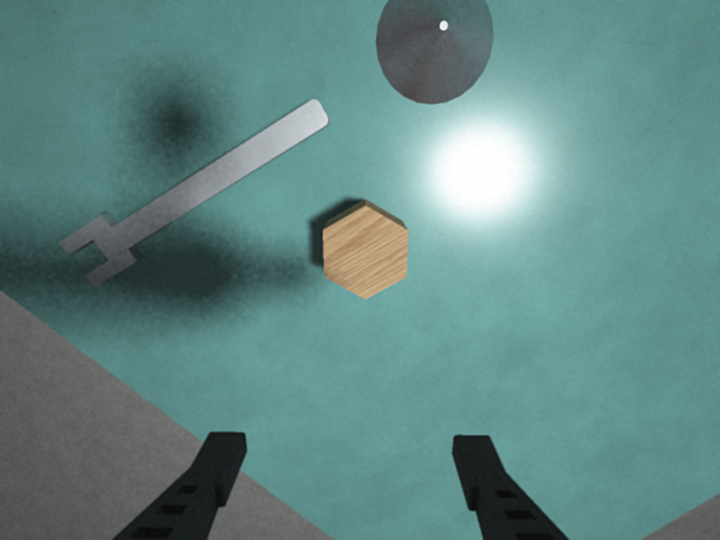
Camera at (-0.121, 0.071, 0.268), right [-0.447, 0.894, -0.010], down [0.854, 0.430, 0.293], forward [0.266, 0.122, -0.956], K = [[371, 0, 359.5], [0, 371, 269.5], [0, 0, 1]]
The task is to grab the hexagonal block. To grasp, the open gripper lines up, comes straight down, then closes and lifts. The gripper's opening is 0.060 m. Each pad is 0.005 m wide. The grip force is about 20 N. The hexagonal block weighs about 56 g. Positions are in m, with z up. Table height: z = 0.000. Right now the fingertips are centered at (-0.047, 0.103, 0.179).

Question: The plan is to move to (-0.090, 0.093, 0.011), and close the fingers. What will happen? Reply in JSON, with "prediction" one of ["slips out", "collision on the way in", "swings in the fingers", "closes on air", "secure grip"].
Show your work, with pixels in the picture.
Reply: Open fingertips: (329, 212) and (416, 213)
Their height above the table: 0.011 m
Way in: clear.
The fingers overlap it by 0.027 m from their tips.
They meet a corner or a slope.
That's too steep for friction to hold.
Answer: {"prediction": "slips out"}

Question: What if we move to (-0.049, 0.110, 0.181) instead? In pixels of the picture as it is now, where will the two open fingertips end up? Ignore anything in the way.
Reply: (268, 450) and (475, 453)

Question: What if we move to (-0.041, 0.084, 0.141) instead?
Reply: (225, 362) and (379, 364)

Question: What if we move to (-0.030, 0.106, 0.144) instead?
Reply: (264, 410) and (416, 412)

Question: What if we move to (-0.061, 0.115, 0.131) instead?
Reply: (322, 340) and (467, 342)

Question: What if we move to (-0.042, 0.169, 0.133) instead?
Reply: (414, 428) and (551, 430)
